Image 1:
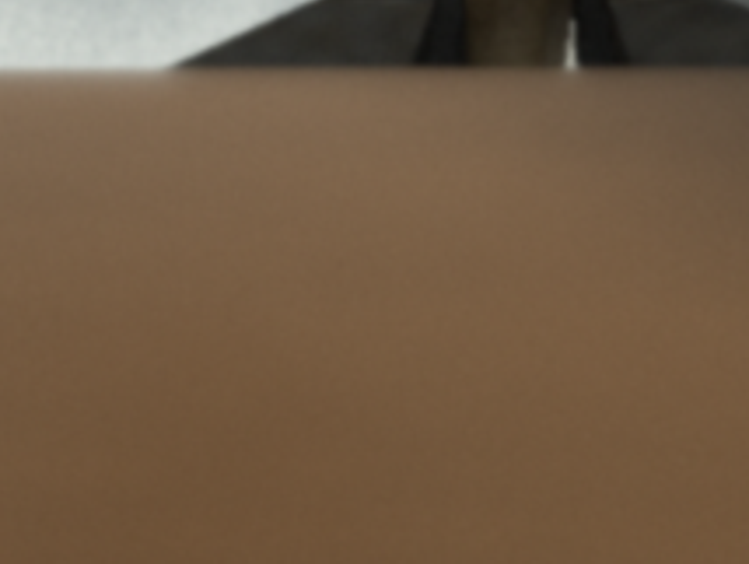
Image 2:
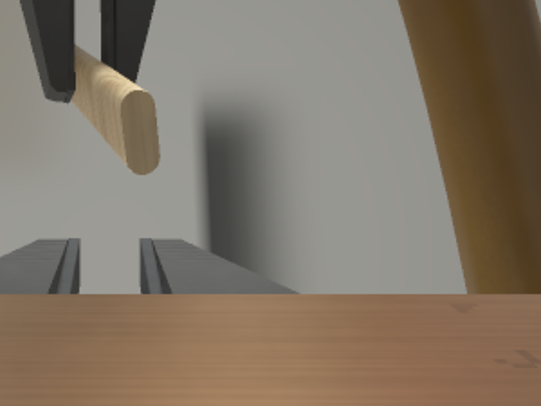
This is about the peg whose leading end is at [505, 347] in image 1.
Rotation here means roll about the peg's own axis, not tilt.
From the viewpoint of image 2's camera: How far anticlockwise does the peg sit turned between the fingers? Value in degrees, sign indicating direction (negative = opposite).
+15
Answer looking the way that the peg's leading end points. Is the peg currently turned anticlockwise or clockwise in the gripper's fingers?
clockwise
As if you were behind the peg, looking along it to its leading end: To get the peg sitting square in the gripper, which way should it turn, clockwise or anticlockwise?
anticlockwise
